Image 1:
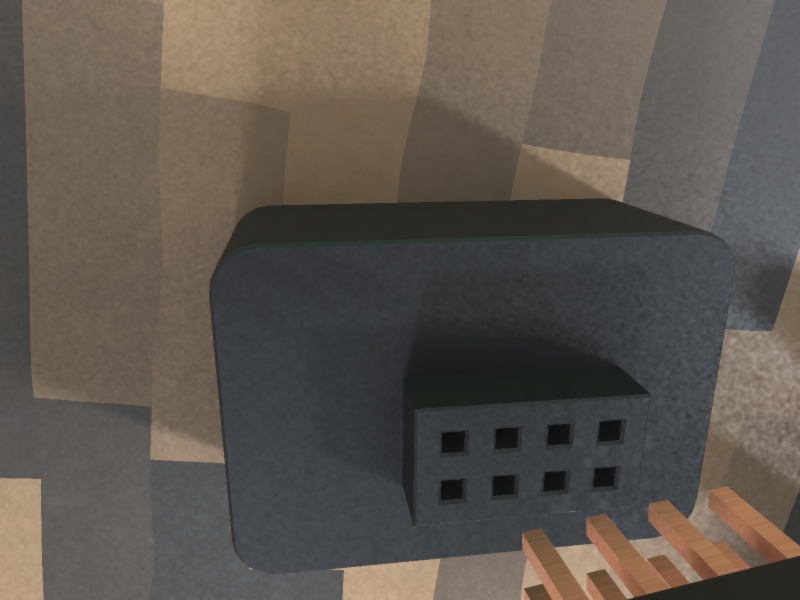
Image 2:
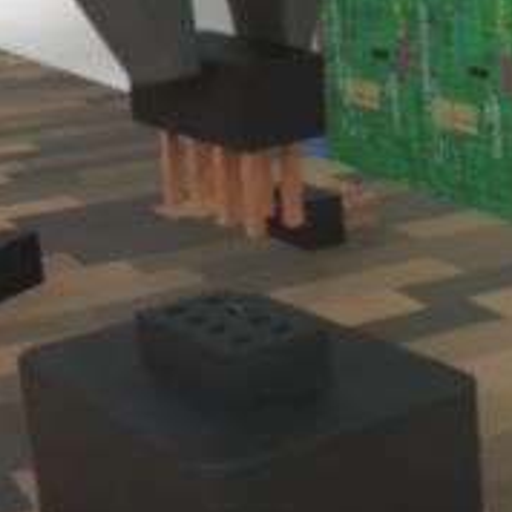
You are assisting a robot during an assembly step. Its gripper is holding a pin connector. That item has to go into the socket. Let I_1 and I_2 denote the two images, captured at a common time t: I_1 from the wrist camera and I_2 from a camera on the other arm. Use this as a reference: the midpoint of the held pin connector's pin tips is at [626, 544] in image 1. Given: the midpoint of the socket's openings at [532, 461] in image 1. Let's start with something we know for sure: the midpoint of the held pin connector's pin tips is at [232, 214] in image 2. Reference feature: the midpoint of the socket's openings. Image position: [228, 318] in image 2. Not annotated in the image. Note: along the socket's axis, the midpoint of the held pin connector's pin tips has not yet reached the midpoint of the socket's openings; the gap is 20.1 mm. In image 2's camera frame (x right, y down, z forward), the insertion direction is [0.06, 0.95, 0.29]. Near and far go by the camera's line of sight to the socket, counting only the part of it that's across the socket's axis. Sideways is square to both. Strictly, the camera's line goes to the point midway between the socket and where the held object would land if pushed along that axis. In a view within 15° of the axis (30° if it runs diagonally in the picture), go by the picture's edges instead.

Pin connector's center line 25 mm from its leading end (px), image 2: [223, 72]
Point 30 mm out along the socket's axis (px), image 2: [211, 155]
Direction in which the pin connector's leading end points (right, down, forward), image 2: [0.02, 0.94, 0.35]
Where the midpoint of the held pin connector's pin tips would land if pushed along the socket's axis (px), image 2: [243, 323]
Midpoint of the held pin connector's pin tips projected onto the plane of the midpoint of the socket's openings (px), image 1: [563, 457]
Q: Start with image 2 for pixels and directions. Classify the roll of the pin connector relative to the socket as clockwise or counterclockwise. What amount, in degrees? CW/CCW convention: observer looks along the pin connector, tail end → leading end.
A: Counterclockwise, 5.4°
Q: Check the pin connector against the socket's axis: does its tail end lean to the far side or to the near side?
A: Near side
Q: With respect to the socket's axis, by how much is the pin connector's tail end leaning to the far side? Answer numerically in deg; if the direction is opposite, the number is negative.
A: -3.5
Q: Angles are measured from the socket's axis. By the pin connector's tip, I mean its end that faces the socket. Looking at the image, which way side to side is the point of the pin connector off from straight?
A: Left
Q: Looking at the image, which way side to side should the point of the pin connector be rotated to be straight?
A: Right
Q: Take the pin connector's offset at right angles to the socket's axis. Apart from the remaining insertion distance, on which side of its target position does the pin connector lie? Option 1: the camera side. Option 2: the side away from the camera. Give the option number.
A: 1
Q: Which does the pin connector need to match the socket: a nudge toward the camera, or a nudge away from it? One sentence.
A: It needs a nudge away from the camera.
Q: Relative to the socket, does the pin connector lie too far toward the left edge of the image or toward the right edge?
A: It lies too far toward the right edge.
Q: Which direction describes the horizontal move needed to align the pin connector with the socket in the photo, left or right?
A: Left
